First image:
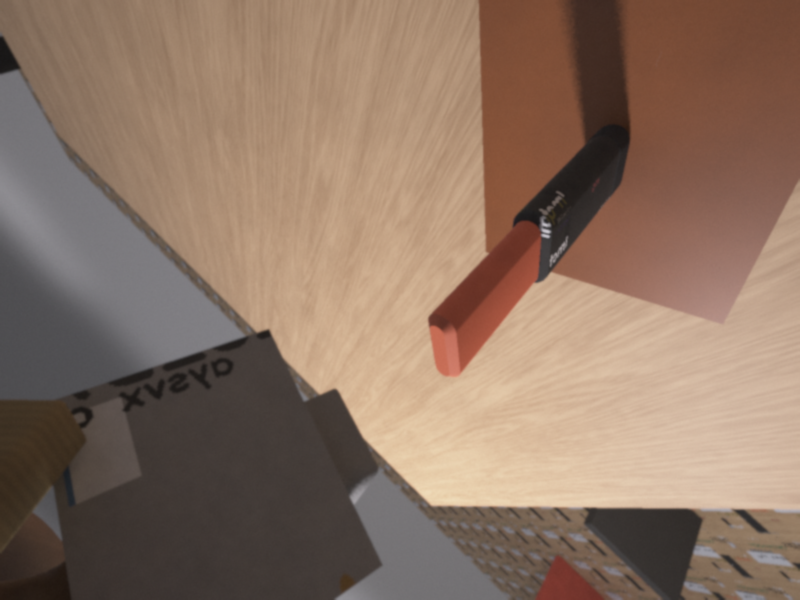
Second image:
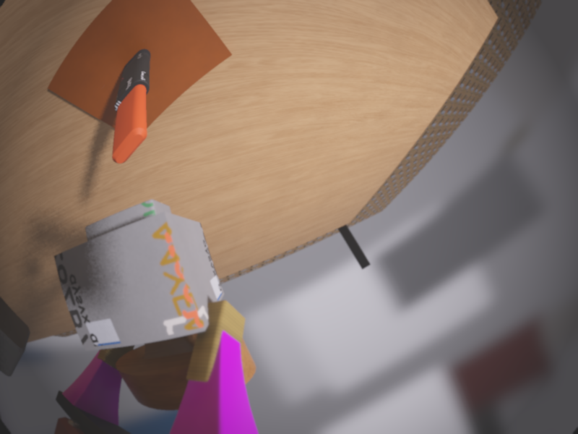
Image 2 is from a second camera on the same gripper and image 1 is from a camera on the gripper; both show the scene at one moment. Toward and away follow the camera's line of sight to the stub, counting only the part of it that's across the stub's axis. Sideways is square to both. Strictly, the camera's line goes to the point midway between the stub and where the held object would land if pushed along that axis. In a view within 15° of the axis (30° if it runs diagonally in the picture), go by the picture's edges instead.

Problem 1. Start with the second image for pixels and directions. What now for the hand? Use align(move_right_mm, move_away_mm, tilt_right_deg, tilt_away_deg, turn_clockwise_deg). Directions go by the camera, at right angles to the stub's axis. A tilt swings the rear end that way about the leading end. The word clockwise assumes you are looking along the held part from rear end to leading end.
align(2.4, -2.3, -5, -21, -23)

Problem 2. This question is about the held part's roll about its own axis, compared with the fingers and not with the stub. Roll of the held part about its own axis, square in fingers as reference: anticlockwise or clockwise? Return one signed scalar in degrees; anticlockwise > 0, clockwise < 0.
-23

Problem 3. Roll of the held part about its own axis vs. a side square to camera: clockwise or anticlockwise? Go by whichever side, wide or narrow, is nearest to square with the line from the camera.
Anticlockwise
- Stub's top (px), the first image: (439, 352)
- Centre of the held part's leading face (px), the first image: (345, 452)
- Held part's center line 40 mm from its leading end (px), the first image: (116, 573)
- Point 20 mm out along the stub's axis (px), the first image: (388, 411)
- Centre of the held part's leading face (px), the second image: (126, 216)
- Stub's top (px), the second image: (128, 149)
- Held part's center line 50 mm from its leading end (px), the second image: (171, 348)
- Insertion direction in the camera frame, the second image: [-0.46, -0.81, 0.36]
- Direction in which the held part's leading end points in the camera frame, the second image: [-0.31, -0.95, 0.06]
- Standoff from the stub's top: 34 mm
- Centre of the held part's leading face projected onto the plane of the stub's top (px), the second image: (123, 153)
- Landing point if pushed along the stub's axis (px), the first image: (440, 344)
